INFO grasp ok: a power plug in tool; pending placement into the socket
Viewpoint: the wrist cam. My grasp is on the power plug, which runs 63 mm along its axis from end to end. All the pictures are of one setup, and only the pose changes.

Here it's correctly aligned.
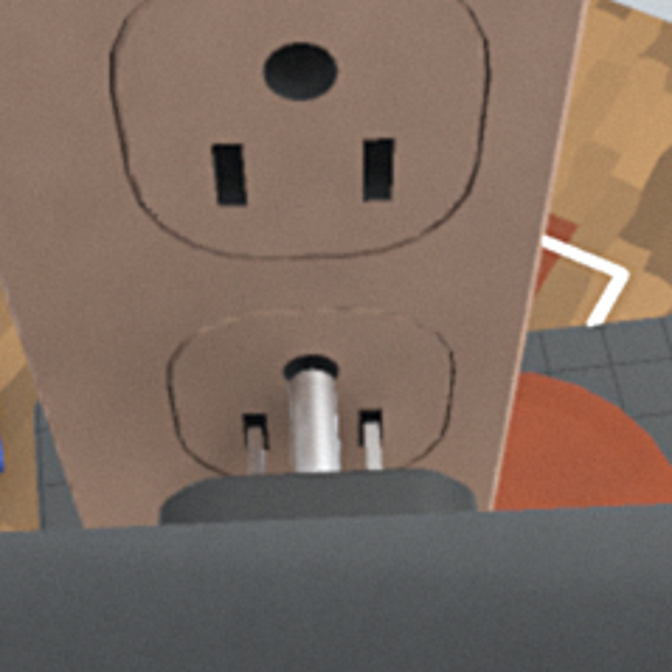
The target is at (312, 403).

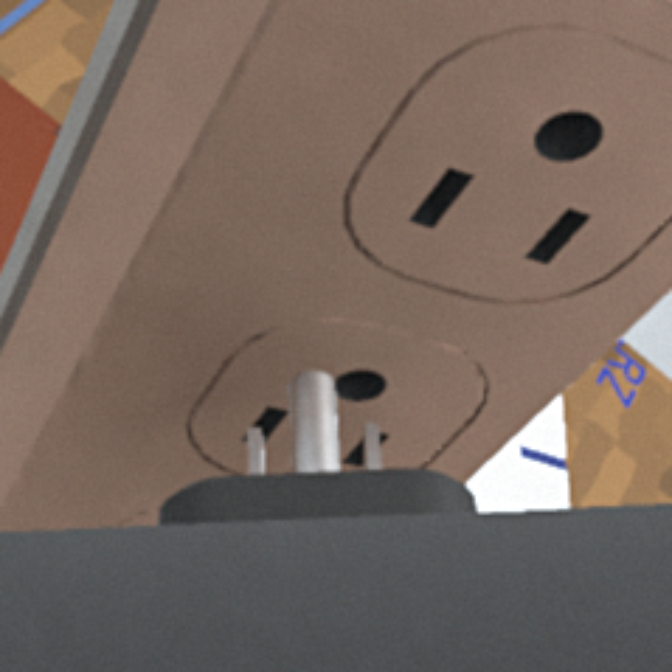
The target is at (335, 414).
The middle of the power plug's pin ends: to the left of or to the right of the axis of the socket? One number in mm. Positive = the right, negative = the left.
-2.5
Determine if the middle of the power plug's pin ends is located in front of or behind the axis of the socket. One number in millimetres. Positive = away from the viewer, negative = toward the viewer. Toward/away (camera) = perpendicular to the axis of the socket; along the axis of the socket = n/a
-5.2
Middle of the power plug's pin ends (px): (312, 413)
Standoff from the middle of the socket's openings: 3.2 mm

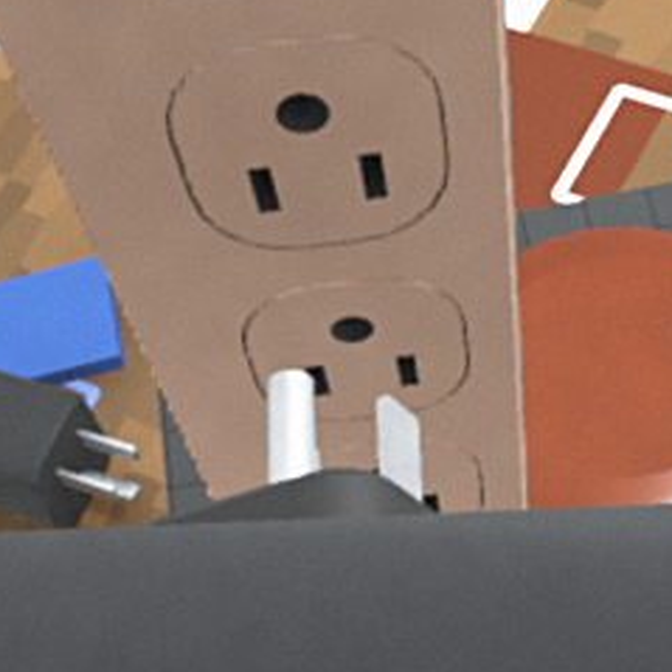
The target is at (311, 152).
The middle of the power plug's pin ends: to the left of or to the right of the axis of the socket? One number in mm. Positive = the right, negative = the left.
-0.1
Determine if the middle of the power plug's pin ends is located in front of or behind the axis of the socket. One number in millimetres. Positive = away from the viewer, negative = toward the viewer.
+3.9
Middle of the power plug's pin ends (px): (321, 403)
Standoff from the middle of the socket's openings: 30.6 mm

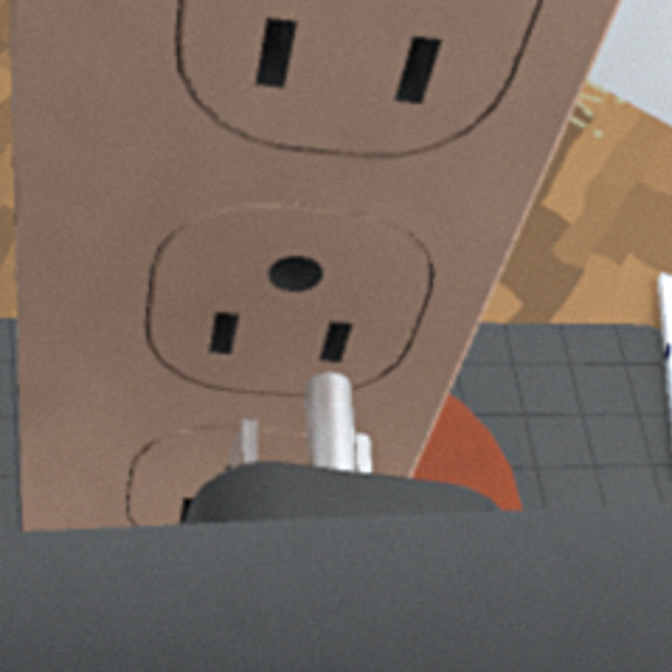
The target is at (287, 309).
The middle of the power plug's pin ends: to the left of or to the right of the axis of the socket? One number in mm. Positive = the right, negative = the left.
+2.2
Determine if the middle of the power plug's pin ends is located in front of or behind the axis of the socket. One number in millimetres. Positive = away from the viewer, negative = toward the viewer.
+2.9
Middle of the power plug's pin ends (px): (311, 414)
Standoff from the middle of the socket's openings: 11.9 mm

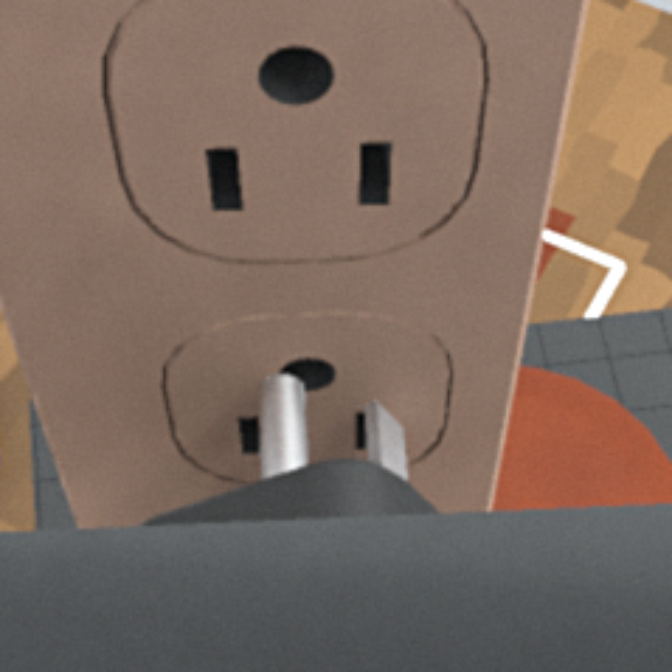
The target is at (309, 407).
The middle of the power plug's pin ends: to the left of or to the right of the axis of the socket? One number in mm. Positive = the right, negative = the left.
0.0
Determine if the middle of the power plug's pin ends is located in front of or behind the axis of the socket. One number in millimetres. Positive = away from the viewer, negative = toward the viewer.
+0.1
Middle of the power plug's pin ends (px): (309, 410)
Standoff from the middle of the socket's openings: 0.3 mm

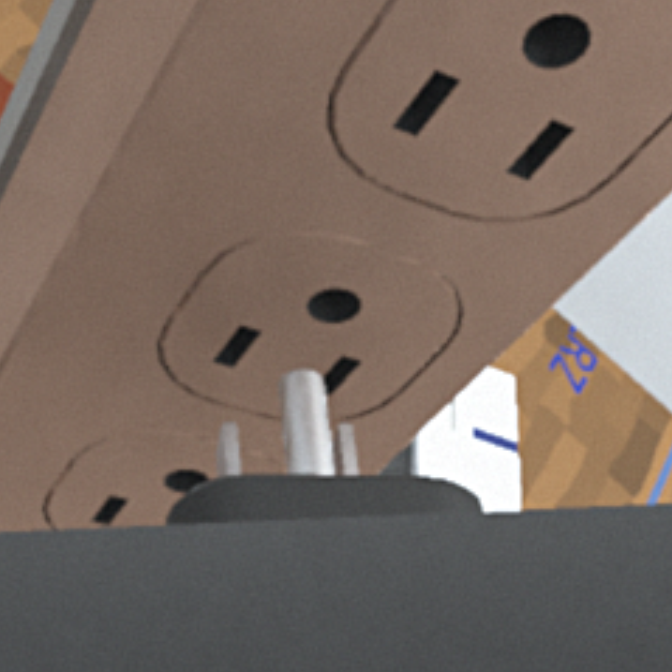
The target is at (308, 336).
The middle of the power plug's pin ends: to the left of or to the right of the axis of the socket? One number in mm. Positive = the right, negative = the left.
-2.3
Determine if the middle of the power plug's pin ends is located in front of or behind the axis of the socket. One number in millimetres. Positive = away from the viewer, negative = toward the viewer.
-1.3
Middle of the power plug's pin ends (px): (290, 410)
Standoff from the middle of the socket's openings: 10.6 mm

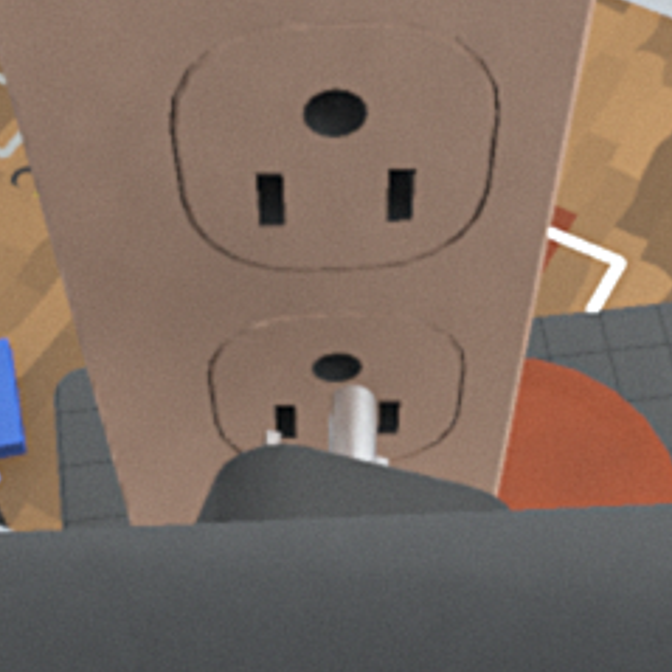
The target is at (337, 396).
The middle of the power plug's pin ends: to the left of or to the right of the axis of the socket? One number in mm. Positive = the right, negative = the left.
-0.5
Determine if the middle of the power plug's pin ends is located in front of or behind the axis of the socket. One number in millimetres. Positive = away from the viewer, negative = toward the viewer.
-10.1
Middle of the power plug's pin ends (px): (334, 431)
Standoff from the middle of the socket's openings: 11.3 mm

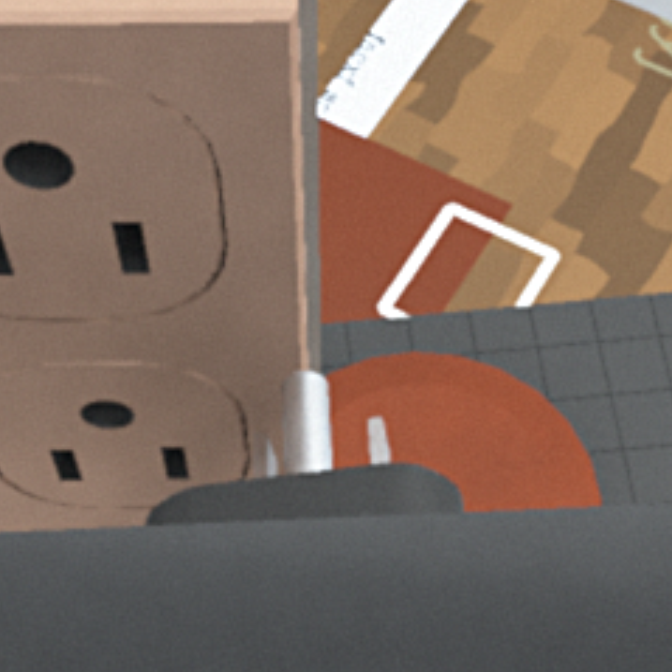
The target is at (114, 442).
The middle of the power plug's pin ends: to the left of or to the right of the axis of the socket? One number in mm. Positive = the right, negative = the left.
+21.8
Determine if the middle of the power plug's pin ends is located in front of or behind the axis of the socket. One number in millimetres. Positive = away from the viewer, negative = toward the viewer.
-11.3
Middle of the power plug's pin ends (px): (313, 413)
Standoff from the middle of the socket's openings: 2.5 mm
